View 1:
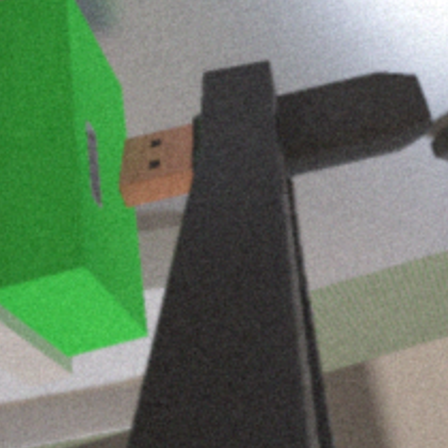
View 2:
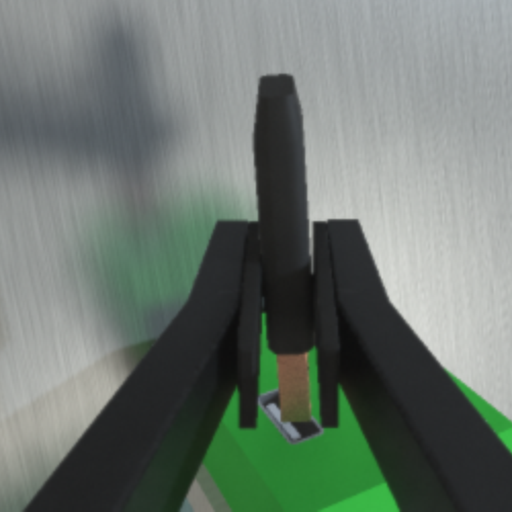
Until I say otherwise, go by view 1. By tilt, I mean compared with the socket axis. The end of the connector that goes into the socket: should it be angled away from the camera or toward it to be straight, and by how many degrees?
Toward the camera, 3°
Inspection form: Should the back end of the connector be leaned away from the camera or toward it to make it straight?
The back end should be leaned 3° away from the camera.
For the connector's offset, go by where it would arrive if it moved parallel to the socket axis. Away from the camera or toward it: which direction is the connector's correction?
Away from the camera.
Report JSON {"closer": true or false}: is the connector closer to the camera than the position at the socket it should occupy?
{"closer": true}
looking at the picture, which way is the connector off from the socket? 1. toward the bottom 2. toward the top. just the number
1
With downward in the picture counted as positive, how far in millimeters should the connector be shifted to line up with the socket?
-2.6 mm
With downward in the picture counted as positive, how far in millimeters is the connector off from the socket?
+2.6 mm
